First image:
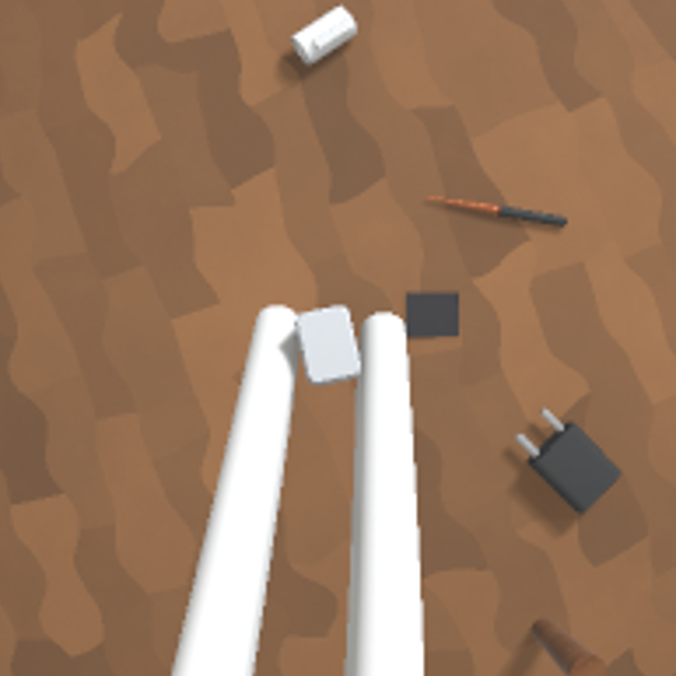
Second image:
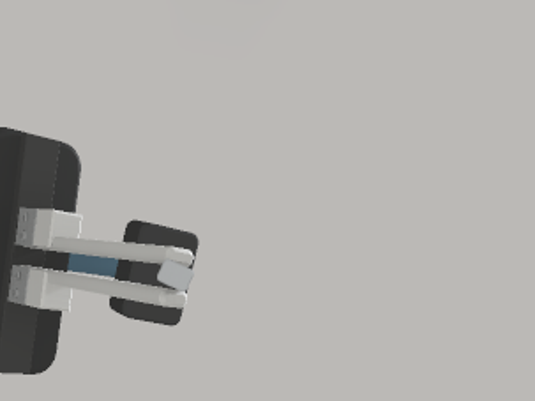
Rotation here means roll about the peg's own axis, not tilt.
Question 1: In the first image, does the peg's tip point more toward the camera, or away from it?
Away
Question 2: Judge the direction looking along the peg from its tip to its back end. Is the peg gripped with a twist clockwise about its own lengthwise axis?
Yes
